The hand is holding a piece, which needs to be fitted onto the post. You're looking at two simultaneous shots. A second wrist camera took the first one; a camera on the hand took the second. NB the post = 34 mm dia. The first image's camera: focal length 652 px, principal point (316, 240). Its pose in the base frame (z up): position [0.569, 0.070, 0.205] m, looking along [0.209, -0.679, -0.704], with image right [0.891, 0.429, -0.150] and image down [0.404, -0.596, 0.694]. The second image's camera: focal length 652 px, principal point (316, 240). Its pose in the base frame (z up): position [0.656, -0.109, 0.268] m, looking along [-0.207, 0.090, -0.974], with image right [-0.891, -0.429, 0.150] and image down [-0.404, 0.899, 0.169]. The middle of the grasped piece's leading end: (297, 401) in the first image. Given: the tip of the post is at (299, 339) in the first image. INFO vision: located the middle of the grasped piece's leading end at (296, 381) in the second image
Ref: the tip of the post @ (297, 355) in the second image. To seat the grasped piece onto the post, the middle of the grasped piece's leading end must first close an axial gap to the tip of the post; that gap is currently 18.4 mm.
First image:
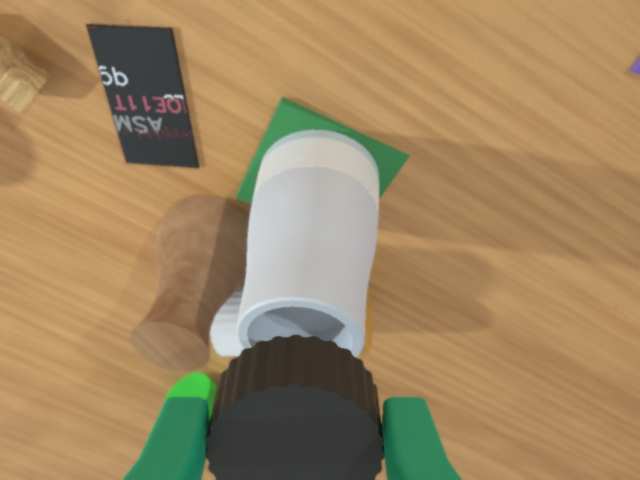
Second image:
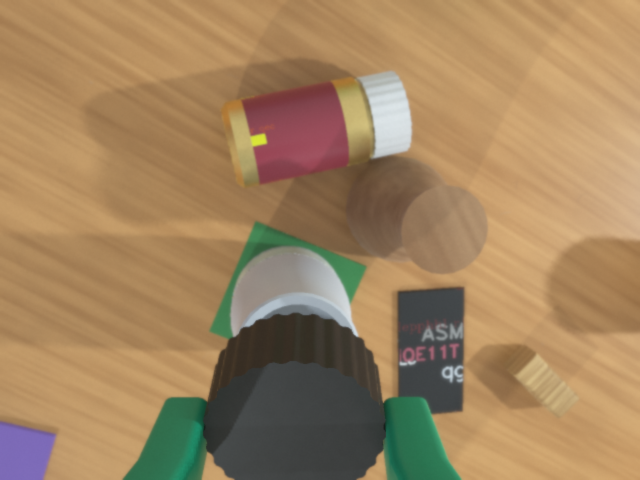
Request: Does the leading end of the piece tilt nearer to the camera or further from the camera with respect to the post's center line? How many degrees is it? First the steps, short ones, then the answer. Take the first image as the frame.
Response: If it were straight, the piece would be seen about 60° from end-on
It's seen about 41° from end-on
Its tail end leans 60 - 41 = 19° nearer to the camera, so its leading end points further from the camera
=> Further, 19 degrees
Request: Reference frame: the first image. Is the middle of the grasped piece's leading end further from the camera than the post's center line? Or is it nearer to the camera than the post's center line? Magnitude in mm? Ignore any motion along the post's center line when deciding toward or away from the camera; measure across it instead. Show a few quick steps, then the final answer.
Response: The first image: leading end at (297, 401), post at (299, 339)
The second image: leading end at (296, 381), post at (297, 355)
Let g be the gap along the axis, d the offset away from the first image's camera, and s the offset to the right in the first image
s ≈ 1.1 mm
In the first image it looks 14.8 mm out along the axis: 0.82 g + 0.57 d = 14.8
In the second image it looks 6.0 mm out along the axis: 0.32 g - 0.92 d - 0.23 s = 6.0
Solving: g = 18.3 mm, d = -0.4 mm
=> Nearer, 0.4 mm
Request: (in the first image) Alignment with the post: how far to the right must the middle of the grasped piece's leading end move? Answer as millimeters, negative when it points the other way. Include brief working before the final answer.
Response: Leading end at (297, 401), post at (299, 339)
Gap along the axis ≈ 18.4 mm
Pushed straight on, it lands at (304, 338)
Its miss has a component of 4.4 px to the right
Scale that way ≈ 3.81 px/mm
Offset = 4.4 / 3.81 = 1.2 mm
=> -1.2
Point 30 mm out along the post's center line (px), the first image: (286, 446)
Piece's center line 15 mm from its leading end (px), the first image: (295, 446)
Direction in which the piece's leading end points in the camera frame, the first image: [0.00, -0.46, 0.89]
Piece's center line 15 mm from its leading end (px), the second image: (294, 426)
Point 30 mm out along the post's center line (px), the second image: (304, 398)
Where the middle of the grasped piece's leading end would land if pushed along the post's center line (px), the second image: (293, 357)
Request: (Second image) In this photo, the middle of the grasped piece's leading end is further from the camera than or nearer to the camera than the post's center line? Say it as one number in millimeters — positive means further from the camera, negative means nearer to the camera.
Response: 0.3
